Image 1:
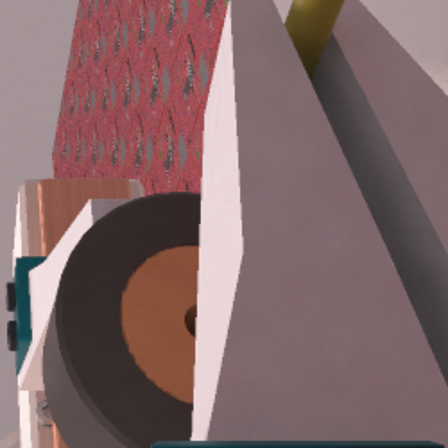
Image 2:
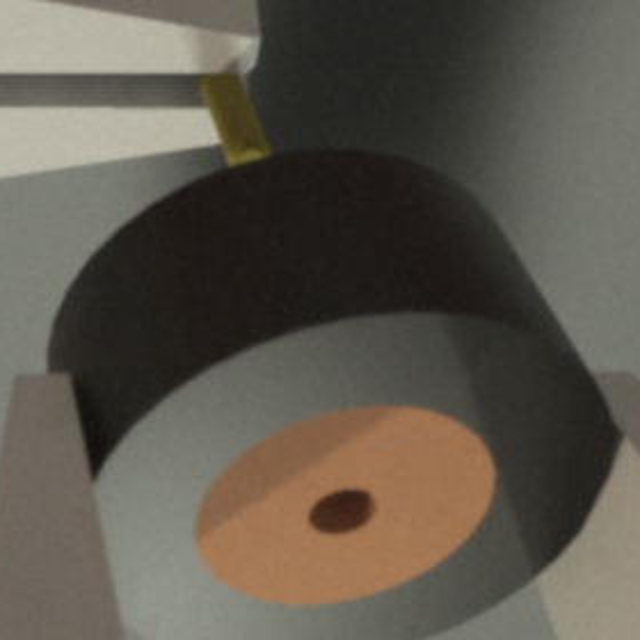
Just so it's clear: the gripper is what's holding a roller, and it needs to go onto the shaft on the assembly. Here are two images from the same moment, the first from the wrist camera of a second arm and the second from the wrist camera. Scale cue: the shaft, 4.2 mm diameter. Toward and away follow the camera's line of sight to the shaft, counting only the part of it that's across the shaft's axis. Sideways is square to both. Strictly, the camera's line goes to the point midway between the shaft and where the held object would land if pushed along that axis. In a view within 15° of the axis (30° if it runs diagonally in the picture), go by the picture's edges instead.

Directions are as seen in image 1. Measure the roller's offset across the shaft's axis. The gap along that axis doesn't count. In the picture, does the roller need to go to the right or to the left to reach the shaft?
It needs to go to the left.

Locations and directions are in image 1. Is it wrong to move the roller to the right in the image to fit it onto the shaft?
Yes
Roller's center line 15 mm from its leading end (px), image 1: (181, 362)
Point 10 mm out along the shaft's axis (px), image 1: (224, 236)

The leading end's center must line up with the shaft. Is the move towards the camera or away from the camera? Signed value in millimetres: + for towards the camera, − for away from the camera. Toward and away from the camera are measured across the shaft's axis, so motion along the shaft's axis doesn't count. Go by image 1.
-3.3

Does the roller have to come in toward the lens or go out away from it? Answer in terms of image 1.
out

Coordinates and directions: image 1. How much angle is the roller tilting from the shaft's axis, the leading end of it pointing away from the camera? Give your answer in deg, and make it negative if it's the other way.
-1.1
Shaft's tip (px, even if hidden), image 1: (240, 195)

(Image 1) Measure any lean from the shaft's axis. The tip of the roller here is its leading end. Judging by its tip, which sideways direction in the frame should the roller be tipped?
Left
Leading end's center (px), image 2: (274, 336)
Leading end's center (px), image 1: (203, 322)
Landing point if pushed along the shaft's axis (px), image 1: (245, 224)
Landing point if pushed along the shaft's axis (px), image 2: (213, 162)
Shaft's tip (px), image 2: (250, 160)
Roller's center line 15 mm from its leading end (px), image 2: (325, 466)
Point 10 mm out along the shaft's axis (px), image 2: (273, 219)
